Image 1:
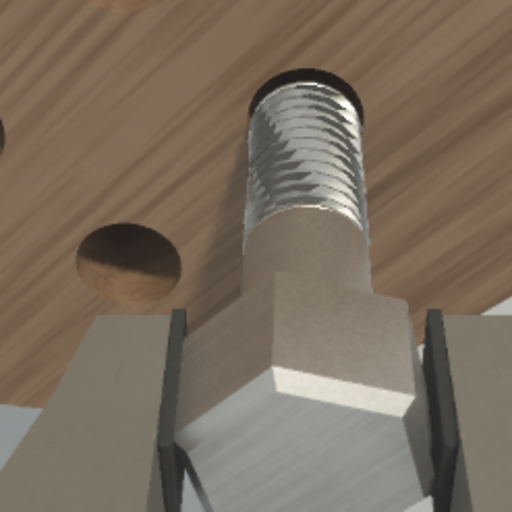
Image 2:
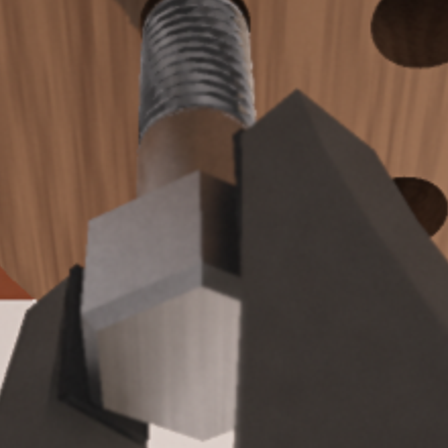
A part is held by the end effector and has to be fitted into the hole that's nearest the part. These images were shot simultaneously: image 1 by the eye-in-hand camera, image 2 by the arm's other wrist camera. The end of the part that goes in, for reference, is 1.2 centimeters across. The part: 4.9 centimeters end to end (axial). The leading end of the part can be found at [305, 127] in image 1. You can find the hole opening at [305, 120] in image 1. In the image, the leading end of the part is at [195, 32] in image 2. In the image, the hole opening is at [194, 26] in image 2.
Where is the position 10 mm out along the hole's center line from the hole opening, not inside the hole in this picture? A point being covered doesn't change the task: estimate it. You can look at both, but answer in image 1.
[306, 173]

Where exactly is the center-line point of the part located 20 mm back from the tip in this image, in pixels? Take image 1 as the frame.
[306, 244]

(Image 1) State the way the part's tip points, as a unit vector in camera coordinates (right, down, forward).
[0.00, -0.68, 0.74]

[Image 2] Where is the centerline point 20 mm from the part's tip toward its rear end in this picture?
[197, 145]

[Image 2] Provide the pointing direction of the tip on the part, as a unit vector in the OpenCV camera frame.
[0.00, -0.67, 0.74]

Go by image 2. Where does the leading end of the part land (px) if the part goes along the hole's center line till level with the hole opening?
[195, 25]

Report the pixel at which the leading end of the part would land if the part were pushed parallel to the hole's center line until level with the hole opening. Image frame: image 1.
[305, 120]

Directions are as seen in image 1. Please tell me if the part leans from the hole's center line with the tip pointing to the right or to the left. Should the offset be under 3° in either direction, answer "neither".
neither

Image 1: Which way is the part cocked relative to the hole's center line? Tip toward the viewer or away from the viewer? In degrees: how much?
0°
